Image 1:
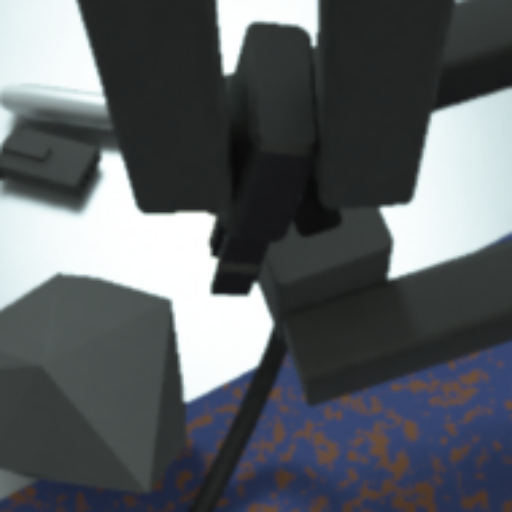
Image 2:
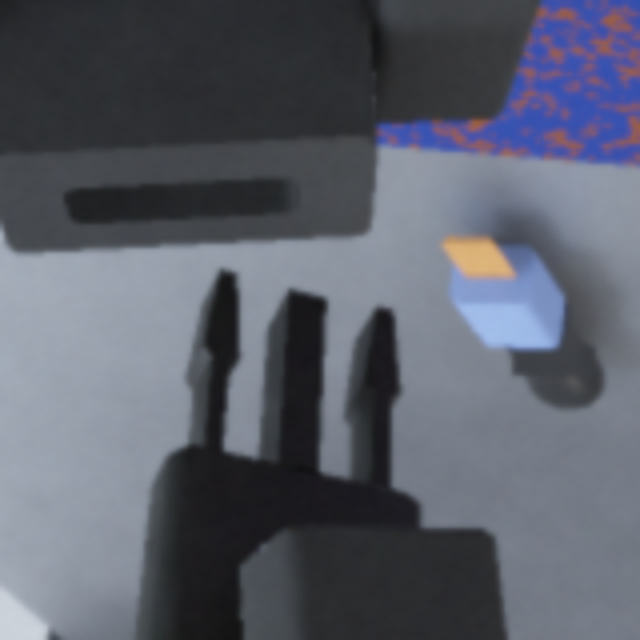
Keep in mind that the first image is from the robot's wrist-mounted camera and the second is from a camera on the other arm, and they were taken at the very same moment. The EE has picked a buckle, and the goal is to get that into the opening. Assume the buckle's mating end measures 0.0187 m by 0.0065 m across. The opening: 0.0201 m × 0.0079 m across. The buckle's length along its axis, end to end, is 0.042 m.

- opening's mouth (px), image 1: (301, 180)
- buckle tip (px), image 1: (227, 251)
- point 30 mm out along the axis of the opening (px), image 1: (300, 89)
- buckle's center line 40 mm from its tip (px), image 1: (281, 88)
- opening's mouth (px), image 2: (182, 201)
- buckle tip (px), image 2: (297, 308)
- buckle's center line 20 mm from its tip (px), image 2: (286, 496)
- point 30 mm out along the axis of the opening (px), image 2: (194, 546)
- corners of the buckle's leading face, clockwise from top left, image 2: (219, 267), (395, 309), (371, 347), (200, 307)
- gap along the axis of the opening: 4 mm
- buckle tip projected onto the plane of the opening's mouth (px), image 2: (294, 264)
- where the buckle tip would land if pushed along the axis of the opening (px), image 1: (229, 262)
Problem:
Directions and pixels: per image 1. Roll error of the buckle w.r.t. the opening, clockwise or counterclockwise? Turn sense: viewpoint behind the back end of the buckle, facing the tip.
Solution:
clockwise
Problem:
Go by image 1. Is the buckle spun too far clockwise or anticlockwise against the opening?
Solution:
clockwise
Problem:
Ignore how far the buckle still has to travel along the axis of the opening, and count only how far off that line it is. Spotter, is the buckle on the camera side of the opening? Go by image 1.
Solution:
Yes
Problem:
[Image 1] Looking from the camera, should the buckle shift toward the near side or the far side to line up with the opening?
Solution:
Far side
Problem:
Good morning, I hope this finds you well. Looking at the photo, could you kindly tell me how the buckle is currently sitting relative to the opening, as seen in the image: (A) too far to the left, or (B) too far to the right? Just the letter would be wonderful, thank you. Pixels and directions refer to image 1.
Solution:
A
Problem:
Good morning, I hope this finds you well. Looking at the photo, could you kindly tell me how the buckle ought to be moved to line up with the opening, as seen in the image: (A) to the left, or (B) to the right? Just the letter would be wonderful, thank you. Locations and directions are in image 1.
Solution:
B
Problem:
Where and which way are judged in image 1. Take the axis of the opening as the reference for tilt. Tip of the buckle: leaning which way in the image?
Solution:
Left
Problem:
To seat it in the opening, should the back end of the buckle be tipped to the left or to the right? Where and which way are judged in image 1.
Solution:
left
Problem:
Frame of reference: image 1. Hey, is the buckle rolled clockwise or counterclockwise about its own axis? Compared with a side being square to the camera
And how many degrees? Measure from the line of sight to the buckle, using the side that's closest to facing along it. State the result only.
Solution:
counterclockwise, 17°
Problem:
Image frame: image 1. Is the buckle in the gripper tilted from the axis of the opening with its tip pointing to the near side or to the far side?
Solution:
near side
